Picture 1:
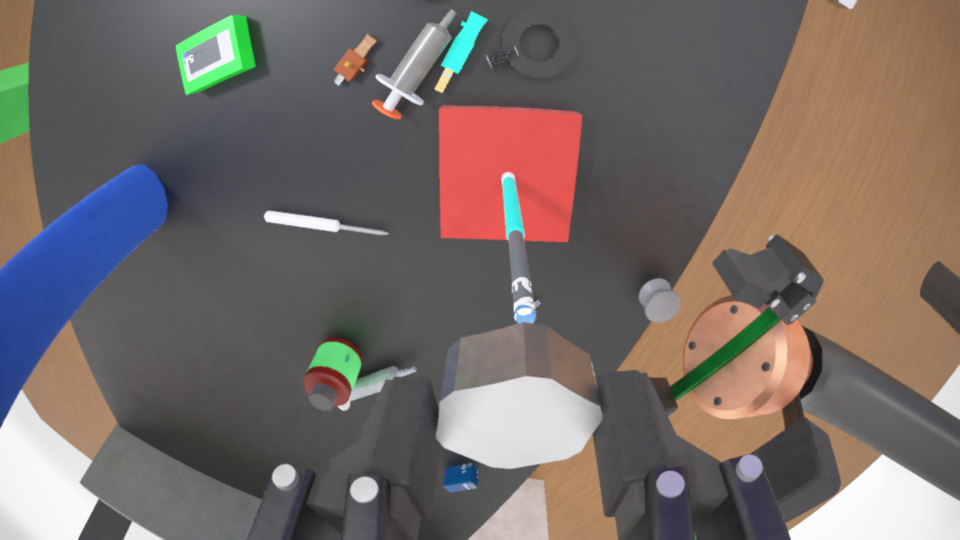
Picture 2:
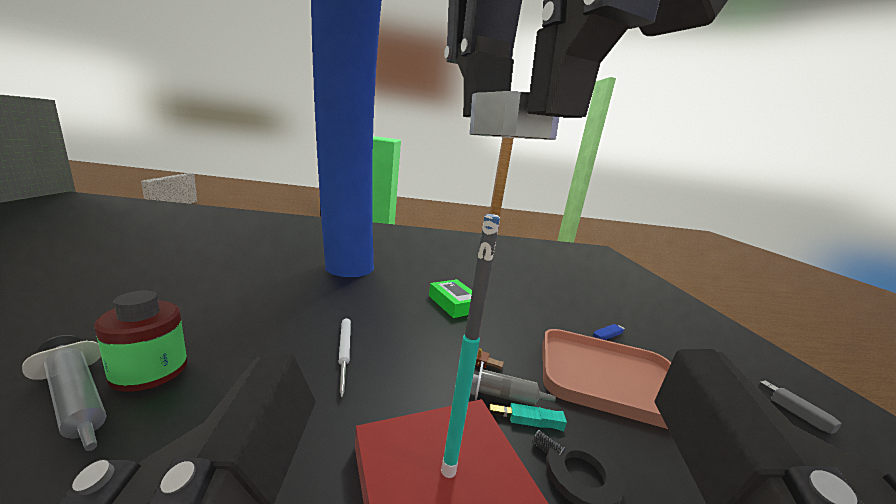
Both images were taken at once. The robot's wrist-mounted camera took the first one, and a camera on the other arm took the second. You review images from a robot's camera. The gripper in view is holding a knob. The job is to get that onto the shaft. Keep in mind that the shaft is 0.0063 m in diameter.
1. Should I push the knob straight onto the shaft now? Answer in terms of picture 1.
Not yet. Tilt the knob's tail end 3° closer to the camera, pivoting on its leading end. Move the knob 3.6 mm right and 6.5 mm farther from the camera. Then guide it straight on.
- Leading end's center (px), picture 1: x=516, y=378
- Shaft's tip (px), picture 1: x=525, y=318
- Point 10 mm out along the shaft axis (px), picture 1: x=527, y=340
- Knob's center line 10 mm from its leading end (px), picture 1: x=516, y=414
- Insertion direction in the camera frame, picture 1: [0.02, -0.49, 0.87]
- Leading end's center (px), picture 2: x=512, y=137
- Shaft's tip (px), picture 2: x=492, y=215
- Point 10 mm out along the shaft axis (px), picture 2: x=496, y=190
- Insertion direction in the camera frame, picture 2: [-0.13, 0.94, 0.32]
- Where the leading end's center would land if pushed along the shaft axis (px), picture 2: x=499, y=213
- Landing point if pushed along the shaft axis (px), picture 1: x=511, y=301
